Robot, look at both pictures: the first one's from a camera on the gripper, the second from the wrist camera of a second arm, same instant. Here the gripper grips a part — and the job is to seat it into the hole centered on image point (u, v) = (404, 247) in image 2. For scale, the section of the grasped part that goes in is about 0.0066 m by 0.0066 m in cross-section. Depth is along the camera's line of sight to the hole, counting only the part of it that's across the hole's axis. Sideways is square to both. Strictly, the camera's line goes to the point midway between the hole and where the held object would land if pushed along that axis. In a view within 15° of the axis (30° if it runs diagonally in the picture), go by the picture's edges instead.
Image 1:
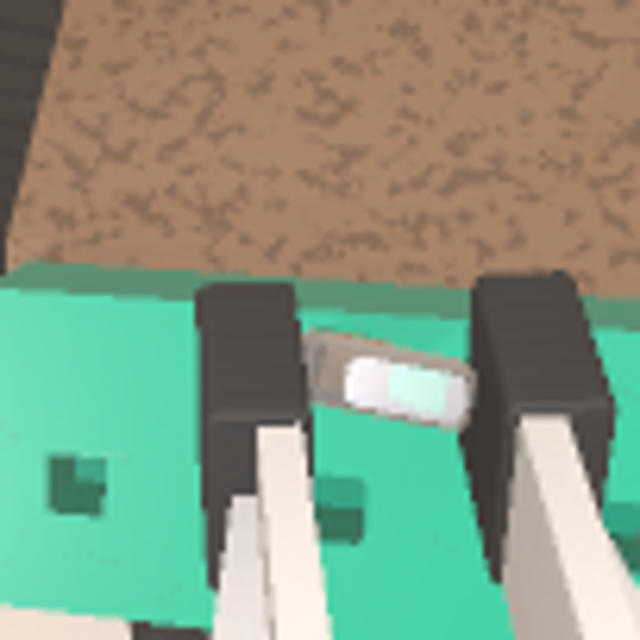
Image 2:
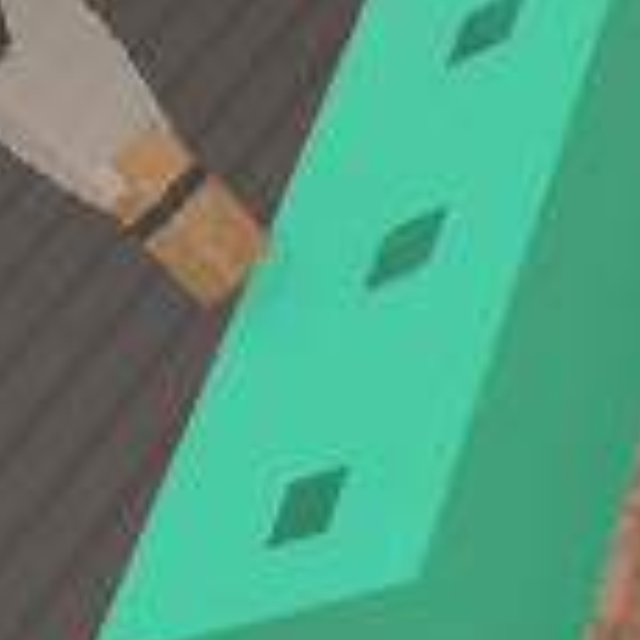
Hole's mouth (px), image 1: (330, 509)
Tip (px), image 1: (340, 363)
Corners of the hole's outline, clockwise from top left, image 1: (297, 473), (366, 479), (363, 546), (294, 539)
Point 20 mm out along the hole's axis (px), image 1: (302, 568)
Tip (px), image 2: (240, 274)
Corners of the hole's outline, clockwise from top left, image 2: (384, 231), (448, 202), (425, 265), (360, 292)
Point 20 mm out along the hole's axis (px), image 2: (252, 90)
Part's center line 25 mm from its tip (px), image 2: (48, 79)
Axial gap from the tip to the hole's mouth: 3.9 mm
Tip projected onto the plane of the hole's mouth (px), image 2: (268, 301)
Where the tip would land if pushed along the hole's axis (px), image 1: (344, 355)
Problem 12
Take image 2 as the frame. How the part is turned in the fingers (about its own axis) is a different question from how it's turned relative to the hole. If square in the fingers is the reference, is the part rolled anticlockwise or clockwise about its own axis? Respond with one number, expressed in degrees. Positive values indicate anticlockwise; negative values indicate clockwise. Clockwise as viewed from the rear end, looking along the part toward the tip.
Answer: -13
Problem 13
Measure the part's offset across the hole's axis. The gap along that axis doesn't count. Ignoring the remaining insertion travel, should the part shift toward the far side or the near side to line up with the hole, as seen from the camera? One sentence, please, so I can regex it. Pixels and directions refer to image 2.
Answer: It should shift toward the near side.
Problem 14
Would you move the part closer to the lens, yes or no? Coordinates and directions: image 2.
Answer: Yes
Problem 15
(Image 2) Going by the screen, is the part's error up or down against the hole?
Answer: The error is down on the screen.
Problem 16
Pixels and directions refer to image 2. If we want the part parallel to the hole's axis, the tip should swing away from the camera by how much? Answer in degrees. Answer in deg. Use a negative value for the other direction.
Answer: +17
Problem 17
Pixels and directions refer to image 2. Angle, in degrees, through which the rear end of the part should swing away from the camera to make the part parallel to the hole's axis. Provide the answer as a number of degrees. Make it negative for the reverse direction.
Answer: -17
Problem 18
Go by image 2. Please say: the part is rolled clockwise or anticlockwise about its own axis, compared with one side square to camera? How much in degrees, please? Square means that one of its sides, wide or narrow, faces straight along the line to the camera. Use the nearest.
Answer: Unclear from this view: probably between 31 deg anticlockwise and 68 deg anticlockwise. I'd look again from closer, or from another side.
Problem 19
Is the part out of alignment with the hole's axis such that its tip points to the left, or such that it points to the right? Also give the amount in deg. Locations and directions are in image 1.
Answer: Left, 7 deg
